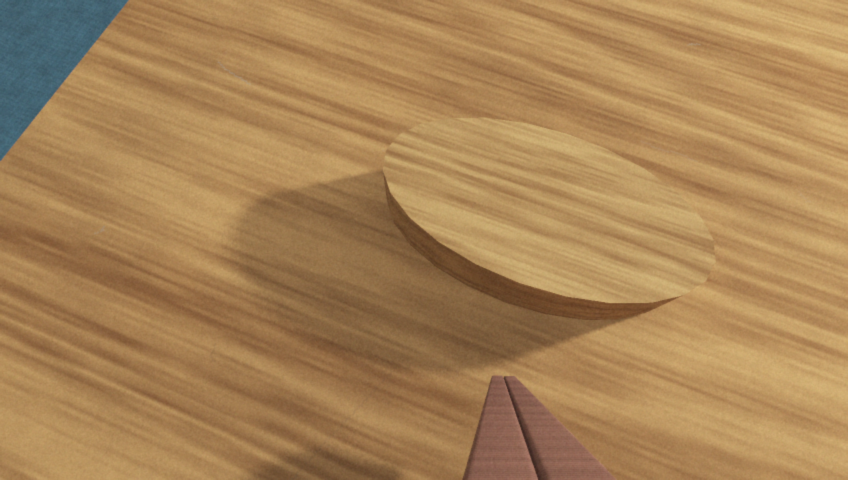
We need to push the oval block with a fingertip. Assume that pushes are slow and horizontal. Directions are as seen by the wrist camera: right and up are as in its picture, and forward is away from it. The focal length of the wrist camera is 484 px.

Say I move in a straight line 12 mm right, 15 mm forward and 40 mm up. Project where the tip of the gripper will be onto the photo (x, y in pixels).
[538, 224]

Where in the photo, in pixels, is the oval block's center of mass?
[535, 219]

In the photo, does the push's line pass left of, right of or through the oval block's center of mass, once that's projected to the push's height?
Through it

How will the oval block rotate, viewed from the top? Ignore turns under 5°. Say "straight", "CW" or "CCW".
straight

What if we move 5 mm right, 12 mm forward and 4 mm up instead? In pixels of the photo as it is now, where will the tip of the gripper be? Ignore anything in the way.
[514, 371]
